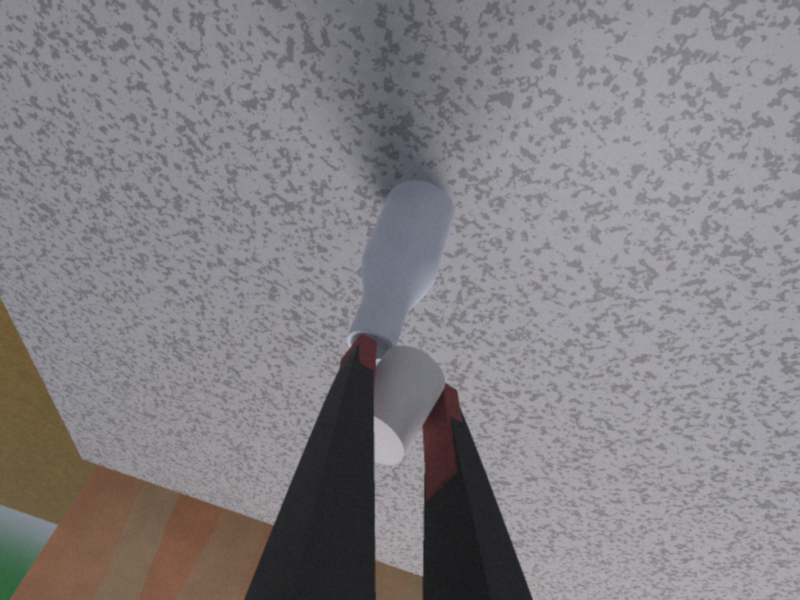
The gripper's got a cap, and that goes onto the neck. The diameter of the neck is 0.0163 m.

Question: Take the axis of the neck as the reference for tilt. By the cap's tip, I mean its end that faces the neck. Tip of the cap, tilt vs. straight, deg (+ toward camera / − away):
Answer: -5°

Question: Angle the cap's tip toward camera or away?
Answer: toward

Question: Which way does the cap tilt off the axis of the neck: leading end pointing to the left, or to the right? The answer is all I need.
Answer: Right

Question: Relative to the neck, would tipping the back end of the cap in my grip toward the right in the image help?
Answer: Yes
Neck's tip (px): (370, 346)
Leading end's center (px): (414, 371)
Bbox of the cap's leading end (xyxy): [384, 344, 445, 396]
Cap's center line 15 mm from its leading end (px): (392, 404)
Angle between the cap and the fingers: 30 degrees
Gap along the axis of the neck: 0.48 cm
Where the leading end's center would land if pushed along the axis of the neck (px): (417, 359)
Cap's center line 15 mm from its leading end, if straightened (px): (402, 411)
